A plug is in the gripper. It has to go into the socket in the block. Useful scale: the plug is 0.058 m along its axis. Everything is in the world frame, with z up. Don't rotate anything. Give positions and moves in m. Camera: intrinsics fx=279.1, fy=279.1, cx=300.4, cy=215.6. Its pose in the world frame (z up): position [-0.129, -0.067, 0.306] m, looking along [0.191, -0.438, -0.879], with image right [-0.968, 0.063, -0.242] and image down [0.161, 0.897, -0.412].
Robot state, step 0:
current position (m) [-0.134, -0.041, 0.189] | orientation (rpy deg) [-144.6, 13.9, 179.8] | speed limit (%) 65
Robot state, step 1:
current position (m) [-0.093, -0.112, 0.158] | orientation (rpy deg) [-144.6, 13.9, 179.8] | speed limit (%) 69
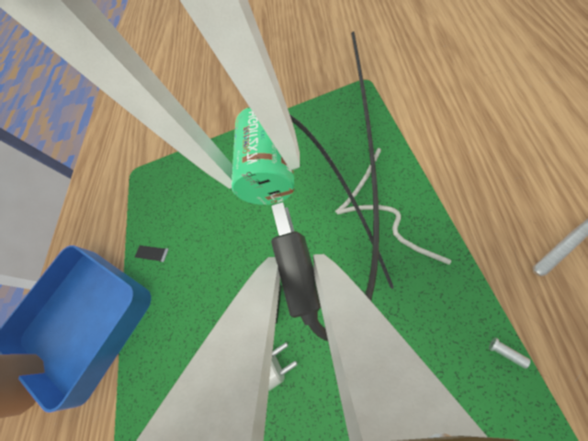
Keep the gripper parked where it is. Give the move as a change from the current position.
[0.000, 0.000, 0.000]
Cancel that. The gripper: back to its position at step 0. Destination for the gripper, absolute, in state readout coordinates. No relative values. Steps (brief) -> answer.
Now at [-0.093, -0.112, 0.158]
Move by [-0.041, 0.071, 0.031]
x: -0.093 - 0.041 = -0.134
y: -0.112 + 0.071 = -0.041
z: 0.158 + 0.031 = 0.189
=> [-0.134, -0.041, 0.189]
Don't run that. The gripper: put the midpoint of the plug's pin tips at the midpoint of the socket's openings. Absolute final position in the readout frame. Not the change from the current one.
[-0.087, -0.125, 0.160]
